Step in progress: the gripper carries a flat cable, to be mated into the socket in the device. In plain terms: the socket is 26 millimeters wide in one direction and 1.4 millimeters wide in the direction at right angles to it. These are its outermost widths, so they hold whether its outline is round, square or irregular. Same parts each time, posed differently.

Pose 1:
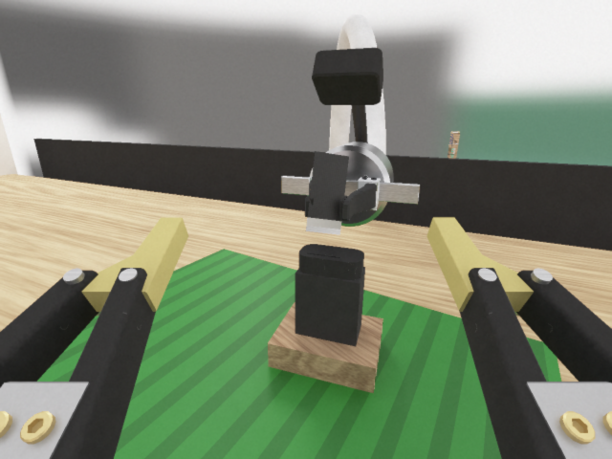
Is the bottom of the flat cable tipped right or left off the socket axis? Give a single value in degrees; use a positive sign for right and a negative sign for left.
-5

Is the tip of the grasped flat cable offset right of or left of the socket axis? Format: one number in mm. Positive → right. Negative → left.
-1

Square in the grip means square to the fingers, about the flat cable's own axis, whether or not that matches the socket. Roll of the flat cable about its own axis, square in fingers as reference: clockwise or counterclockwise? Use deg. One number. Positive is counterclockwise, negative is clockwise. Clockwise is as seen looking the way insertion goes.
26

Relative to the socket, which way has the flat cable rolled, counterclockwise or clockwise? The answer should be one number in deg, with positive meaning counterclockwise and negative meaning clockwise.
26

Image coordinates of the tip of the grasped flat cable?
(323, 233)

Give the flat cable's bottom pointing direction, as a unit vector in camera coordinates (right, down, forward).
[-0.11, 0.99, 0.02]

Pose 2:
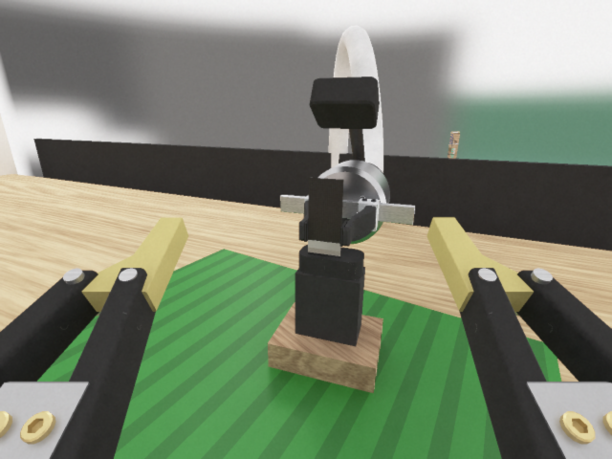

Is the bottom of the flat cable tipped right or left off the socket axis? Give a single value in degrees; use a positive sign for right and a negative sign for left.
0

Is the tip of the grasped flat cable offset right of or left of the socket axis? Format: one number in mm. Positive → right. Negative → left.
0

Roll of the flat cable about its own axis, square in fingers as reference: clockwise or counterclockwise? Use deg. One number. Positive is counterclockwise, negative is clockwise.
0

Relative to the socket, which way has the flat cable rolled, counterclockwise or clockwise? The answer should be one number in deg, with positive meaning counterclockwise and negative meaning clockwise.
0

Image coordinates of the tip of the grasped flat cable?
(323, 253)

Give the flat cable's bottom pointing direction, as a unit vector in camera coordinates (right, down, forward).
[-0.01, 0.95, 0.32]

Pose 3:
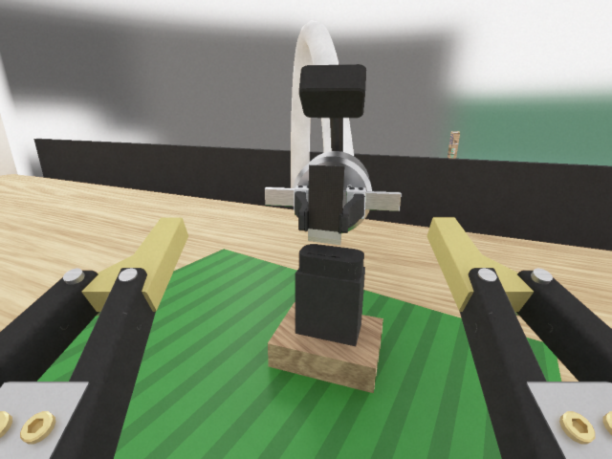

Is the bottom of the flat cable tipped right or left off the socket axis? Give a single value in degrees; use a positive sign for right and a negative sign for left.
0

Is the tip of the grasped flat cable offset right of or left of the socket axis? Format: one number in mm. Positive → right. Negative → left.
0

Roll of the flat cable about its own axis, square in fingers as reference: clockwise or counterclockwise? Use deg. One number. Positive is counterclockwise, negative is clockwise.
-9

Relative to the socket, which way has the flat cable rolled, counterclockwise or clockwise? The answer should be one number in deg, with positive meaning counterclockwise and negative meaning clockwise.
0

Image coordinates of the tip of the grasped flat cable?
(324, 242)

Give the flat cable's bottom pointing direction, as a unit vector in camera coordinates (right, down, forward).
[-0.01, 0.95, 0.32]

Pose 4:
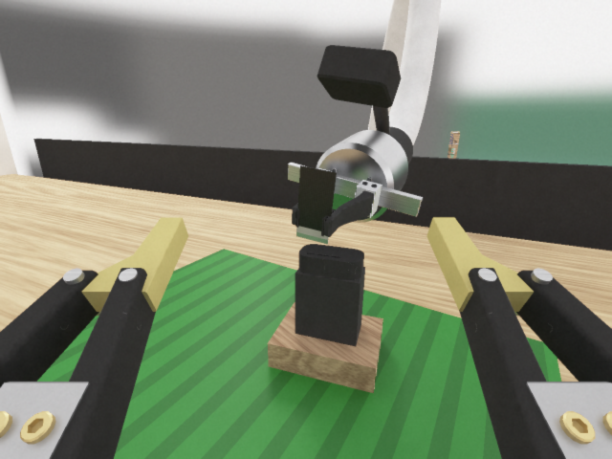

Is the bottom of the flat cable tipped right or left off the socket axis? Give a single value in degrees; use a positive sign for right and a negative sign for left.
-4

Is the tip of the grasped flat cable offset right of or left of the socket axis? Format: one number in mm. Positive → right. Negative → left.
-9

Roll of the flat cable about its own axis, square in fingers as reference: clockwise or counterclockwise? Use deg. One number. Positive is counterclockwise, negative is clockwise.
9

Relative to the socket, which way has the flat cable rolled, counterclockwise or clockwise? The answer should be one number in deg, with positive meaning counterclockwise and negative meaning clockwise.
-1

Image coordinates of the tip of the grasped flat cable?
(311, 240)

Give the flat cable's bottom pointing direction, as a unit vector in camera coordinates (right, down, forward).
[-0.07, 0.85, 0.53]

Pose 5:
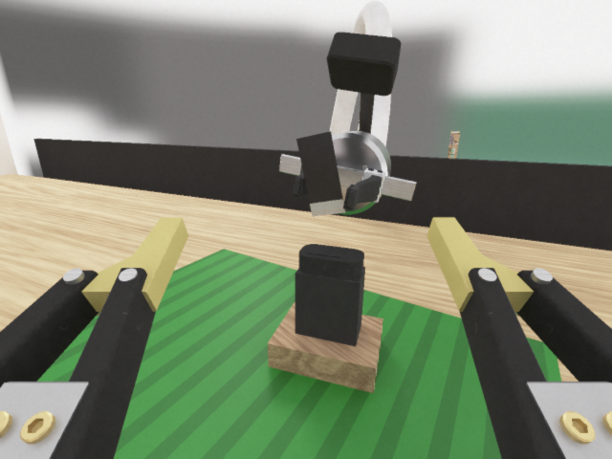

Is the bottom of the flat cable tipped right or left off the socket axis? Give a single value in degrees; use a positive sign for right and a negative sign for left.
12

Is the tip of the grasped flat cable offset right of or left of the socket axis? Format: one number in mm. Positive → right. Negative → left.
3

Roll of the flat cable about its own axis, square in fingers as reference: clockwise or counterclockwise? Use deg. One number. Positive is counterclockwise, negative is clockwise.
0

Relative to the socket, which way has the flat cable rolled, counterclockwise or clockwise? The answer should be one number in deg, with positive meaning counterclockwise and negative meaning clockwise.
0

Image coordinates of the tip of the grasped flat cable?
(328, 214)

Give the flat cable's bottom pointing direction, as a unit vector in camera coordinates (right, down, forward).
[0.20, 0.95, 0.24]

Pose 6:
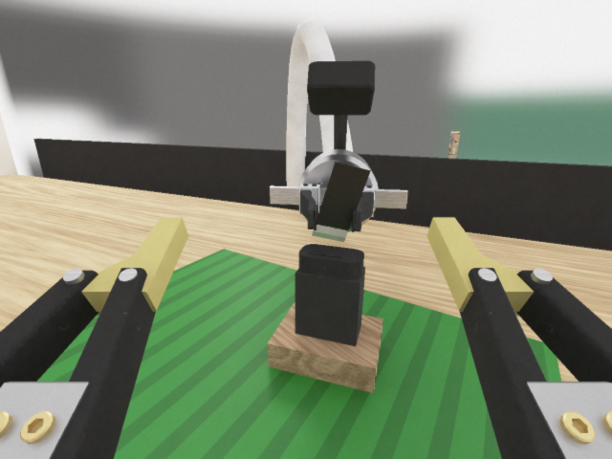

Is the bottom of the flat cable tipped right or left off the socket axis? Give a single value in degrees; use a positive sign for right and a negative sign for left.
-15

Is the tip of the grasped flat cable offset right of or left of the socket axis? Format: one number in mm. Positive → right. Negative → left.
3

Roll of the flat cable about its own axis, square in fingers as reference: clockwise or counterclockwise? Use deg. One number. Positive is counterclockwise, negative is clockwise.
11

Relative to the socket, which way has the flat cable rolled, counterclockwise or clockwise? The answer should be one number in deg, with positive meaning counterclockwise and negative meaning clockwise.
23

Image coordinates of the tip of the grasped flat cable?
(328, 238)

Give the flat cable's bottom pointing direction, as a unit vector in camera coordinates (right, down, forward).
[-0.26, 0.86, 0.44]
